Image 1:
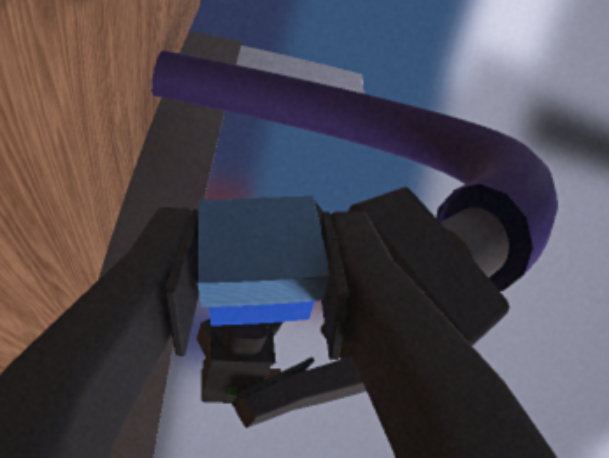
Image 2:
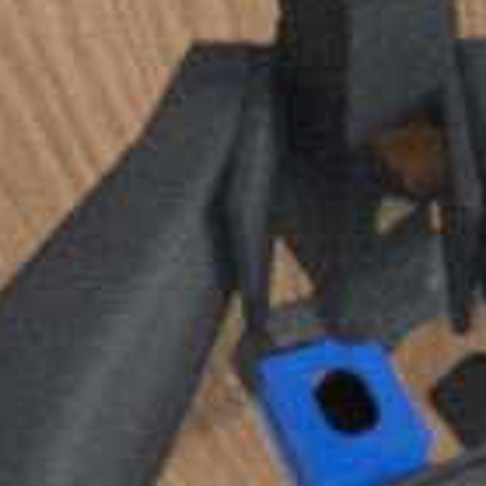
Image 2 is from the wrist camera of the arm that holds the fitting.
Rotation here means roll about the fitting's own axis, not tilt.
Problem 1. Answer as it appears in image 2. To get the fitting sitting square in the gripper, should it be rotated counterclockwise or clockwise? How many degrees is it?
clockwise, 27 degrees

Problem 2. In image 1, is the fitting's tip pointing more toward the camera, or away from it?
toward
